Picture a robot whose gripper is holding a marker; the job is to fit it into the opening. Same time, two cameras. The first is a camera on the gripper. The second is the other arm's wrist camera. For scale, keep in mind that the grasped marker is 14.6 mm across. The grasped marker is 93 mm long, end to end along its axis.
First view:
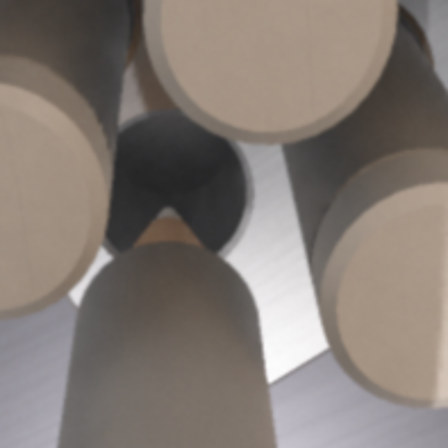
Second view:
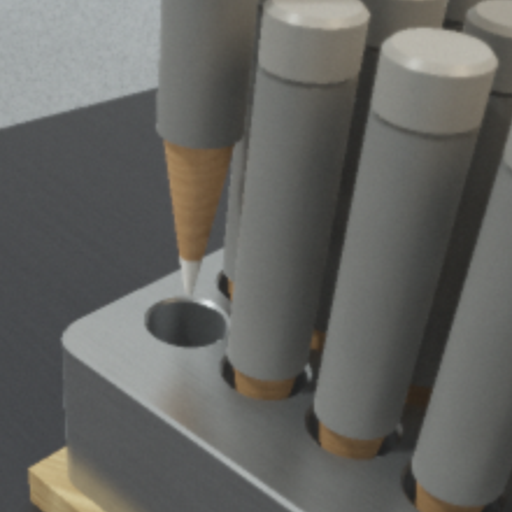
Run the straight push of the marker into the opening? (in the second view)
Yes. It's lined up and straight, so push it straight in.
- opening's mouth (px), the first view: (169,196)
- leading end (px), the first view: (168,215)
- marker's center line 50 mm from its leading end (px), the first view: (167,419)
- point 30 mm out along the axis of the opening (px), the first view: (168,295)
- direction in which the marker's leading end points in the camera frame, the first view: [0.01, -0.50, 0.86]
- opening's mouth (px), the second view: (187,321)
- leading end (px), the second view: (189,292)
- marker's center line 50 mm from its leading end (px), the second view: (207,19)
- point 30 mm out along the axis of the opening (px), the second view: (197,178)
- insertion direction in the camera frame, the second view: [-0.06, 0.75, 0.66]
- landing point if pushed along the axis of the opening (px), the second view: (187,321)
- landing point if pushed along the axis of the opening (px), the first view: (168,196)
